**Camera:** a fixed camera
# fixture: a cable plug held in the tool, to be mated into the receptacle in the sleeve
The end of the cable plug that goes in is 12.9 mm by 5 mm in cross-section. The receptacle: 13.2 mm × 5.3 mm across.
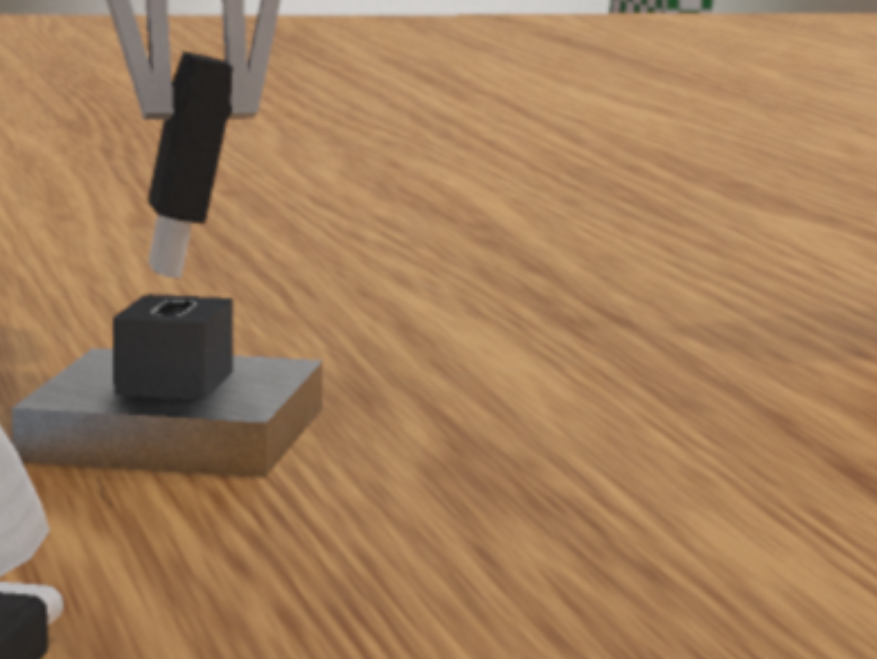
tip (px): [164, 270]
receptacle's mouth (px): [174, 308]
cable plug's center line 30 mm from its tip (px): [199, 101]
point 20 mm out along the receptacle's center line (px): [173, 194]
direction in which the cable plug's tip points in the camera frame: [-0.22, 0.92, 0.32]
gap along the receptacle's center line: 6 mm
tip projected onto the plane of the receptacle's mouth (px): [164, 306]
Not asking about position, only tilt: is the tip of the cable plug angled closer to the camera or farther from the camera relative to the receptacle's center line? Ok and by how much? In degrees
closer, 1.1°
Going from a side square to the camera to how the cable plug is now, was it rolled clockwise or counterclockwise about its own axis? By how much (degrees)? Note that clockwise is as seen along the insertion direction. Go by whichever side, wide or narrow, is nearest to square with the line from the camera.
counterclockwise, 9.7°
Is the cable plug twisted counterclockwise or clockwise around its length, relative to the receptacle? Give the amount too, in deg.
counterclockwise, 21.7°
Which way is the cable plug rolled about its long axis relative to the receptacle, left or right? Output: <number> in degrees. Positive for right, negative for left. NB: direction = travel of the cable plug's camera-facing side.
21.7
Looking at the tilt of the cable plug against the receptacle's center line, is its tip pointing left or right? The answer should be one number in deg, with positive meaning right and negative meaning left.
-12.0
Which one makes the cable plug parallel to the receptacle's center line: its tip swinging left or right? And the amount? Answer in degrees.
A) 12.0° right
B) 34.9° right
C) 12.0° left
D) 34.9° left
A
